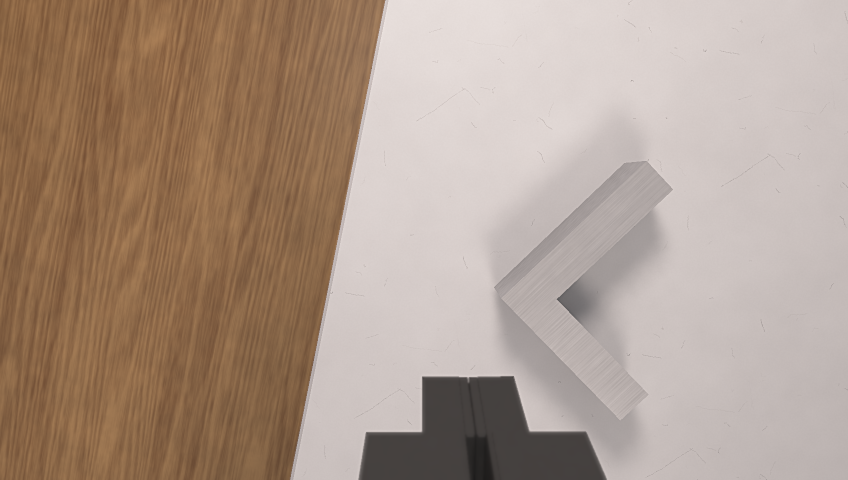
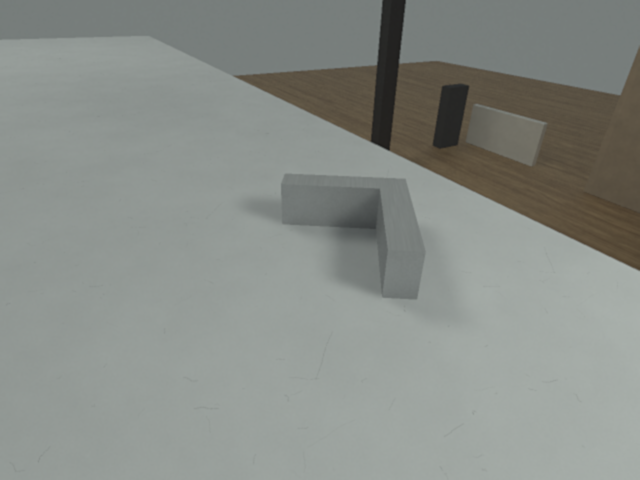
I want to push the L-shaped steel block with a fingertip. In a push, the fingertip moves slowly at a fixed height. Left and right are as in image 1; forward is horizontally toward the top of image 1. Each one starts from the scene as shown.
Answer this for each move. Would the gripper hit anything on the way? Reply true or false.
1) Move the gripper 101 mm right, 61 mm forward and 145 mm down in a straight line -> false
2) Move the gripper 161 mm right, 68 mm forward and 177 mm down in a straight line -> false
